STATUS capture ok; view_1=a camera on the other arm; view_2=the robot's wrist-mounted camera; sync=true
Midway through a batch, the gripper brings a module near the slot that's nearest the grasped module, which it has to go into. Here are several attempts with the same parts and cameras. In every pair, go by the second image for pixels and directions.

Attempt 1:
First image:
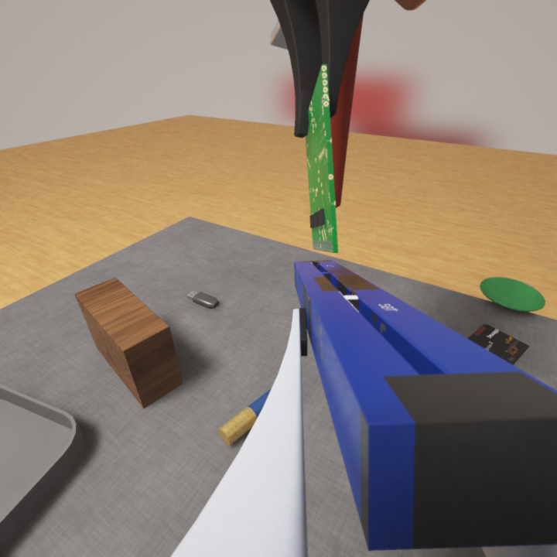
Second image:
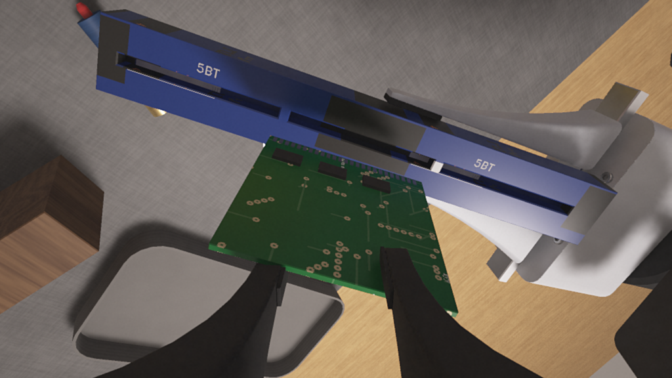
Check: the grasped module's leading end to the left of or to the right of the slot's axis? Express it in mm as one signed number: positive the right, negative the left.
-6.1
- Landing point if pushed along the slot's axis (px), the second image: [346, 147]

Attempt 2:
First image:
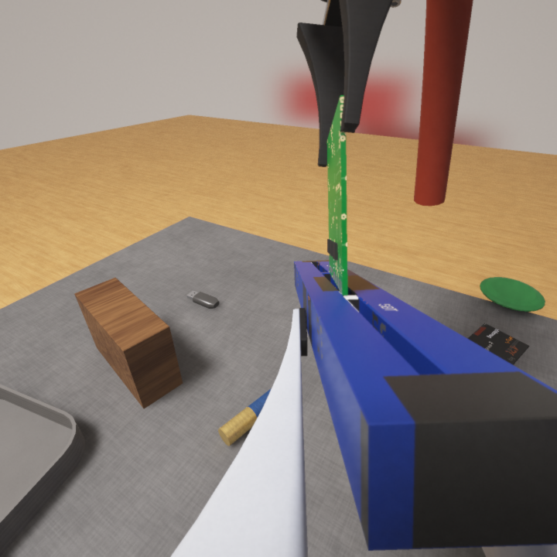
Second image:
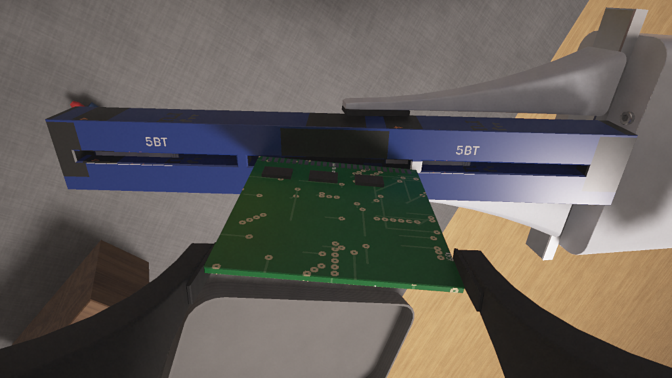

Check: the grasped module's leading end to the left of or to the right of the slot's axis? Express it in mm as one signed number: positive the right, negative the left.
3.1
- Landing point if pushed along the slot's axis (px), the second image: [338, 164]
